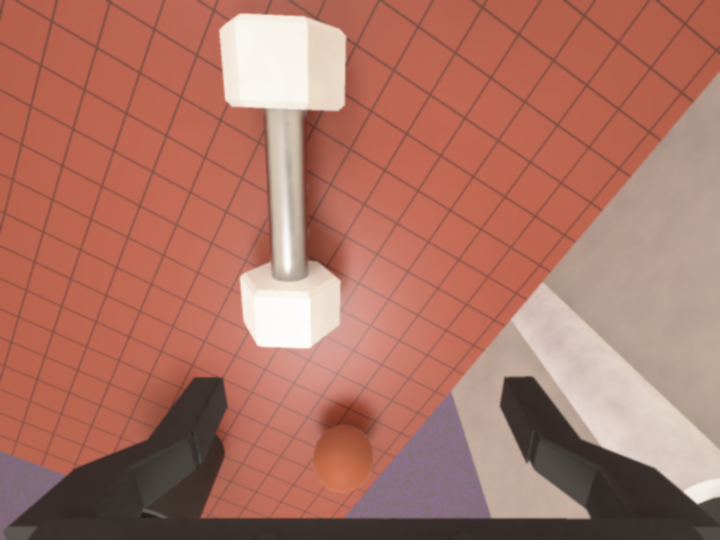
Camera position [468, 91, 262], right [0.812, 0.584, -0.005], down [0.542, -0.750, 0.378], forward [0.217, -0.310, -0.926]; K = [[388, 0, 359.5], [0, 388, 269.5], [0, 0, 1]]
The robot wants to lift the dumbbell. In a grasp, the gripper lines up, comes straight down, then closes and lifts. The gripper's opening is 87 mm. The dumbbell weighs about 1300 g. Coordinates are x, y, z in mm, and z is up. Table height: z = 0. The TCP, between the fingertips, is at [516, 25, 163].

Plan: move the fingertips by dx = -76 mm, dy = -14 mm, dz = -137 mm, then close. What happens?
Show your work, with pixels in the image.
Open fingertips: [178, 197] and [320, 197]
Their height above the table: 25 mm
Way in: clear.
The fingers overlap it by 15 mm from their tips.
Width at the pads: 23 mm
Once gripped, the pads press on it head-on.
Weight: about 1300 g
Center of mass: [287, 198], 0 mm horizontally from the middle of where it's gripped
The pads can hold that.
Answer: It's held firmly, and lifts cleanly.

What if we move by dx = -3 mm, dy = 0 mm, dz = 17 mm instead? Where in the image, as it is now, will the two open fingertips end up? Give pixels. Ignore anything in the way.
[195, 428] and [514, 427]

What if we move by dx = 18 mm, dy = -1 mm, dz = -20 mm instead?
[283, 379] and [516, 378]
